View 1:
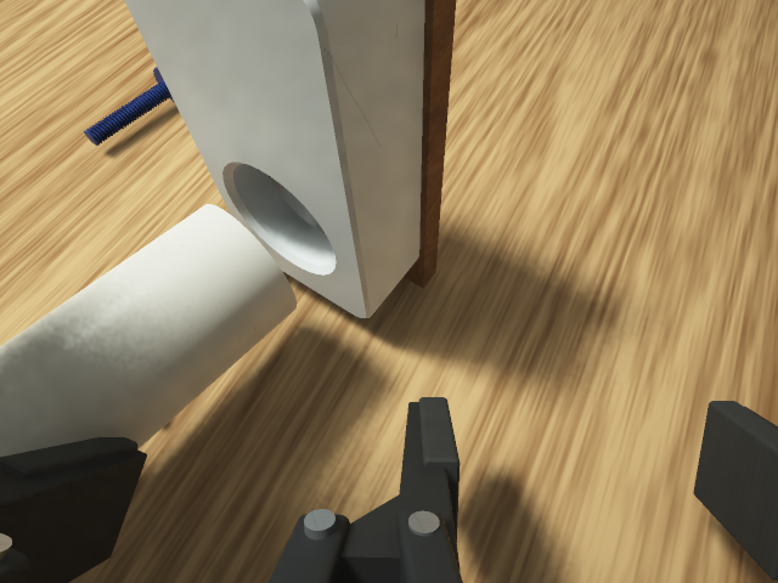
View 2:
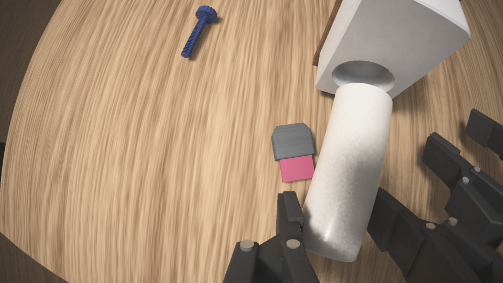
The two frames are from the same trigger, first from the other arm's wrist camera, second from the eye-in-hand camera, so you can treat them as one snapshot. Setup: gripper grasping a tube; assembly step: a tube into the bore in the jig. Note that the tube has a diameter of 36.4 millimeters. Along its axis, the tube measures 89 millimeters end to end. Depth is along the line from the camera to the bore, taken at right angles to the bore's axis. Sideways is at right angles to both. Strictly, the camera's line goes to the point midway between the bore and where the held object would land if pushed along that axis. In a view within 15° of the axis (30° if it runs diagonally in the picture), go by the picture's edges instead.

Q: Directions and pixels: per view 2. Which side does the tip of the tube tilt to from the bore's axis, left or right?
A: Right
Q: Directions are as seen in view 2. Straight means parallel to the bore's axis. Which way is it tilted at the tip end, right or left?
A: right
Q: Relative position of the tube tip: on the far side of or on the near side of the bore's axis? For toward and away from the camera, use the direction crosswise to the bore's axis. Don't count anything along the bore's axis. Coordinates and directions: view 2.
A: Far side
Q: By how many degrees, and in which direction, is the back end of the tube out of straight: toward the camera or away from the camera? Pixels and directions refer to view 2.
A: 5°, toward the camera
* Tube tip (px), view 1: x=249, y=260
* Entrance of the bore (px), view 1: x=278, y=223
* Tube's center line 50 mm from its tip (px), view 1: x=80, y=393
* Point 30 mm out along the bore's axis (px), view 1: x=201, y=298
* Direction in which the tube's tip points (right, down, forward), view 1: [0.65, -0.64, 0.41]
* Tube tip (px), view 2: x=363, y=100
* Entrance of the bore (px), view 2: x=363, y=79
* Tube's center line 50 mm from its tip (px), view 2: x=346, y=180
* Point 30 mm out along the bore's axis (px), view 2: x=359, y=124
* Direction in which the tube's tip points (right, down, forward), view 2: [0.34, -0.91, 0.22]
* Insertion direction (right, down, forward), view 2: [0.25, -0.95, 0.18]
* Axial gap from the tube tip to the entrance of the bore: 14.0 mm
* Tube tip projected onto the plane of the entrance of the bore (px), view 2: x=365, y=80
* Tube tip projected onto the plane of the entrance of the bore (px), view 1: x=283, y=227
